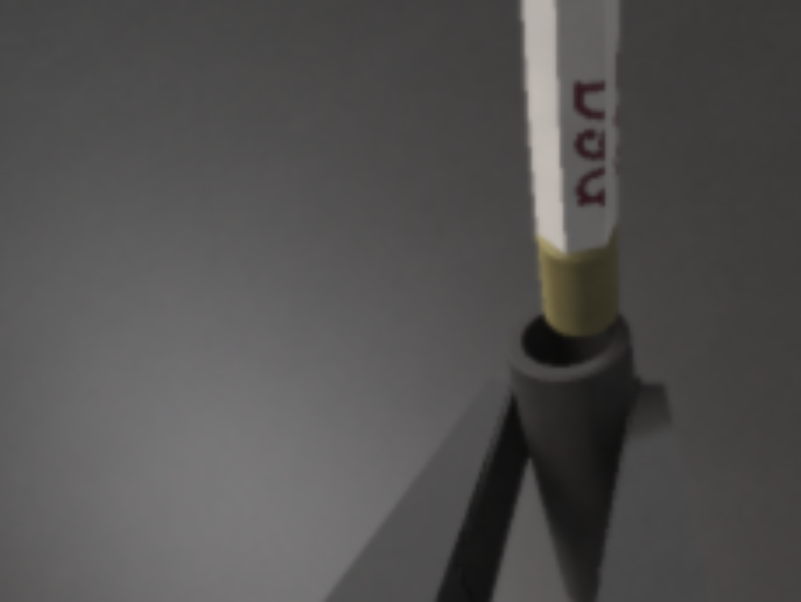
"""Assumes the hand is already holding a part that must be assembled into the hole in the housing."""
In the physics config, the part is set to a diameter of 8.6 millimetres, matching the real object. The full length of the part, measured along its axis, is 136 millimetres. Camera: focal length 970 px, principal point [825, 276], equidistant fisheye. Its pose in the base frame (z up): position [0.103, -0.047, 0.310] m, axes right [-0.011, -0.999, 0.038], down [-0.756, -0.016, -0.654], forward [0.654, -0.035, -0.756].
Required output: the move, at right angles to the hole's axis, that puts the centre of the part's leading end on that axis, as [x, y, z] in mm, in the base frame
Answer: [-2.3, 1.5, 0.6]
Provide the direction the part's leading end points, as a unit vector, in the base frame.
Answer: [-0.06, 0.11, -0.99]
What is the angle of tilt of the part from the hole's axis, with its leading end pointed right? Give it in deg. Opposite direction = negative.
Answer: -3
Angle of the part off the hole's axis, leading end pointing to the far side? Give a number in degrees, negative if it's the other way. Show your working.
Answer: If it were straight, the part would be seen about 53° from end-on
It's seen about 42° from end-on
Its tail end leans 53 - 42 = 11° to the near side, so its leading end points to the far side
Final answer: 11
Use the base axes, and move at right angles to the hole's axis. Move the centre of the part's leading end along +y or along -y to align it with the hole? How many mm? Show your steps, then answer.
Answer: Move right ≈ -2.1 mm, along [0.27, -0.96, -0.06]
Move to the far side ≈ -1.9 mm, along [0.93, 0.28, -0.22]
y: -2.1 × -0.96 + -1.9 × 0.28 = 1.5 mm
Final answer: 1.5 mm +y
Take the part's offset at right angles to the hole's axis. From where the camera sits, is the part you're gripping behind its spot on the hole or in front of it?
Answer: Behind
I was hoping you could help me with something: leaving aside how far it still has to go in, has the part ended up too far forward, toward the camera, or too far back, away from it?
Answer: back
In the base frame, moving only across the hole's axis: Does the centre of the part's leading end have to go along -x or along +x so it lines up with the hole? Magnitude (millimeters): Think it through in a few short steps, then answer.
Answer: Move right ≈ -2.1 mm, along [0.27, -0.96, -0.06]
Move to the far side ≈ -1.9 mm, along [0.93, 0.28, -0.22]
x: -2.1 × 0.27 + -1.9 × 0.93 = -2.3 mm
Final answer: 2.3 mm -x
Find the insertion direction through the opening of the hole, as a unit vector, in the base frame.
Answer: [-0.23, 0.00, -0.97]
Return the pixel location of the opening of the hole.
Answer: [567, 335]
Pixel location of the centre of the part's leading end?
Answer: [581, 313]
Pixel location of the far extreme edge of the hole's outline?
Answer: [563, 307]
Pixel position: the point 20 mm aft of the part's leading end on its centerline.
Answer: [575, 178]
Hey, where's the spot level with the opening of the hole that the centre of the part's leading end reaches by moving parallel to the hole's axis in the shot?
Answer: [583, 322]
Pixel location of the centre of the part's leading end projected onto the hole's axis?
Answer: [565, 326]
